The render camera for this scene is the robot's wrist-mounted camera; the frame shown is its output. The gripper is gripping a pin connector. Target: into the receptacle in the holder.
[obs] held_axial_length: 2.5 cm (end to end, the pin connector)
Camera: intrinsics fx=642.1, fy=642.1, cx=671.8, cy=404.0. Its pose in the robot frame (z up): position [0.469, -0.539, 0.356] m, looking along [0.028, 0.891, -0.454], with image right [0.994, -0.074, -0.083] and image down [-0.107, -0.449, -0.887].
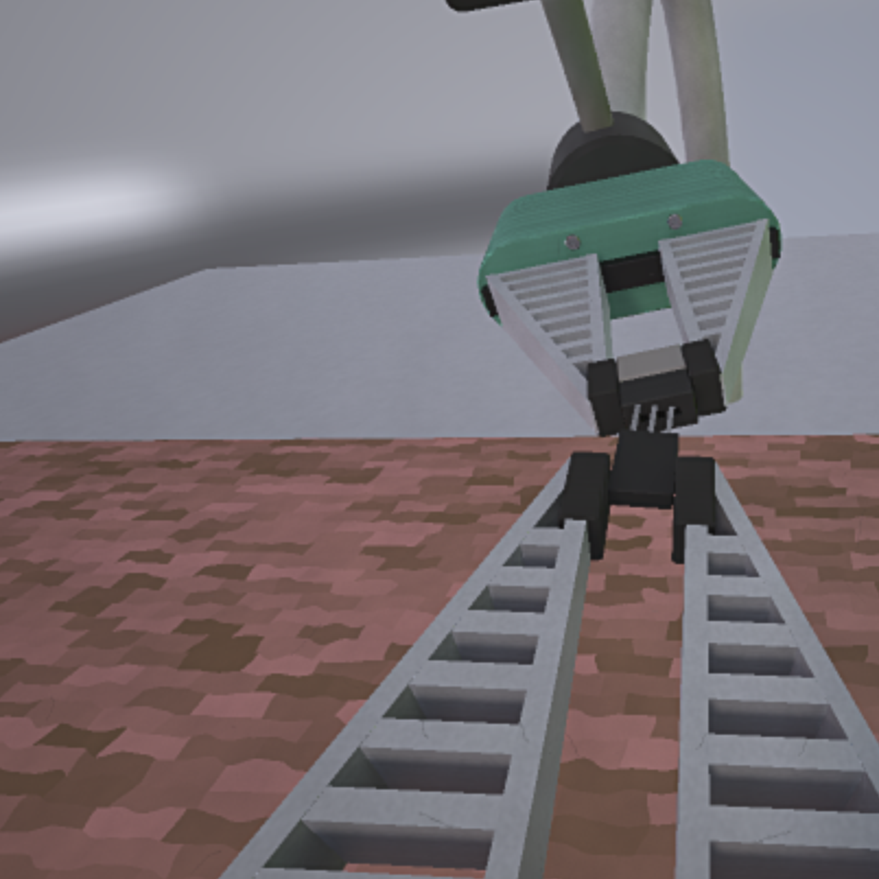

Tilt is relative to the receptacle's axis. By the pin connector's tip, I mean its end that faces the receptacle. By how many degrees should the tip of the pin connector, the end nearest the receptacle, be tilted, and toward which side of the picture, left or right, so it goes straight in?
13° to the left
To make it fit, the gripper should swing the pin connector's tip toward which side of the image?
Left
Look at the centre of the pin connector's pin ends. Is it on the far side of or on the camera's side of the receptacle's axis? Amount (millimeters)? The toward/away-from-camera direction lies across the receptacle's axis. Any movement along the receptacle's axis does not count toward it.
camera's side, 4.0 mm
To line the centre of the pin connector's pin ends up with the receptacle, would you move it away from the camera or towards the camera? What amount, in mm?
away, 4.0 mm
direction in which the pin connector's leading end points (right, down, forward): [0.08, -0.65, 0.75]
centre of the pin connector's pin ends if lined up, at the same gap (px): (662, 422)
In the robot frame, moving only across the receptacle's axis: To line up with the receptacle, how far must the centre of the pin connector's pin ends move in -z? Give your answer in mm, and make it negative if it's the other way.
3.9
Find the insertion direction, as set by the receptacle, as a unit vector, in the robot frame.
[-0.04, 1.00, 0.09]
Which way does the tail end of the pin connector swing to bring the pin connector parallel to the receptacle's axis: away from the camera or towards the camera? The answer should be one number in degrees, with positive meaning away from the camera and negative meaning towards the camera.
-8
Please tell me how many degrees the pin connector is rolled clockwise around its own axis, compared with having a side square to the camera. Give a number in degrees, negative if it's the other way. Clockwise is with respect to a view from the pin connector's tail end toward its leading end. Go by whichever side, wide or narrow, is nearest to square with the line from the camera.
-7
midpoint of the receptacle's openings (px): (660, 415)
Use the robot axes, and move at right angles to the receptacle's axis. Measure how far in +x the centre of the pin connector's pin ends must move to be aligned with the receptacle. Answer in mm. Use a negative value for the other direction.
1.2
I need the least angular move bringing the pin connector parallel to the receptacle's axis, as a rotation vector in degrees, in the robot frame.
[-8, -1, 12]
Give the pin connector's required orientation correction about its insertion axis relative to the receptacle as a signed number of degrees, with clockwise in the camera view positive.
-10°
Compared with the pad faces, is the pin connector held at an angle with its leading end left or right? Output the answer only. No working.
right
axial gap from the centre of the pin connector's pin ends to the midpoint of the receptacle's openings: 3.0 mm
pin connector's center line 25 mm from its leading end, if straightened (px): (668, 482)
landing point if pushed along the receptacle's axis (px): (653, 400)
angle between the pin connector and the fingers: 3°
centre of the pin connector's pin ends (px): (654, 407)
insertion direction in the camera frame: [-0.12, -0.52, 0.85]
